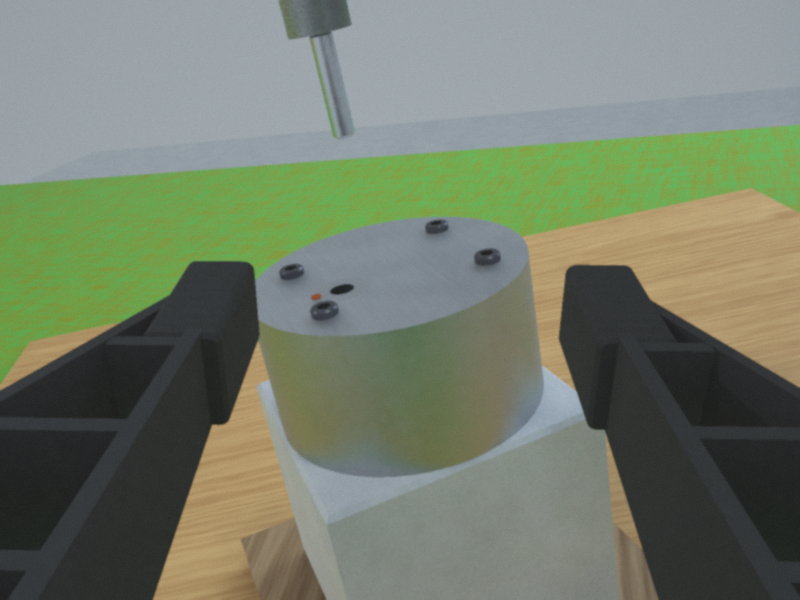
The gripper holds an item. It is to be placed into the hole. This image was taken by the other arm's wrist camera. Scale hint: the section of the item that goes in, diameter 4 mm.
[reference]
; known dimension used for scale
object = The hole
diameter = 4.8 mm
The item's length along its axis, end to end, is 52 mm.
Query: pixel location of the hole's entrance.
(342, 289)
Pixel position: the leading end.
(344, 137)
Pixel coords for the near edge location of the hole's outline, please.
(342, 294)
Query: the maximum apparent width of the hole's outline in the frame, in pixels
25 px
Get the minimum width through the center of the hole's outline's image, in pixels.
10 px
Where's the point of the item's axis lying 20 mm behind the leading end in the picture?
(317, 19)
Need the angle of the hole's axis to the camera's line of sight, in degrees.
67°
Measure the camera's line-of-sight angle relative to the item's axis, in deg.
79°
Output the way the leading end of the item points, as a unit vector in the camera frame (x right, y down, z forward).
[0.20, 0.90, 0.39]
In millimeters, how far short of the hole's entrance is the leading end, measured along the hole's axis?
28.5 mm
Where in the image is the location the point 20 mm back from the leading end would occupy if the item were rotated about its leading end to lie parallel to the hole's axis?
(320, 18)
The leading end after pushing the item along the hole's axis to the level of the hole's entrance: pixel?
(375, 283)
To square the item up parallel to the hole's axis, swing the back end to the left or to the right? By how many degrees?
right, 2°
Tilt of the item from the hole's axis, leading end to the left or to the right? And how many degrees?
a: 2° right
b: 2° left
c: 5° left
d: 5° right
a
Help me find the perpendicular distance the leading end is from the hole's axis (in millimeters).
6.5 mm
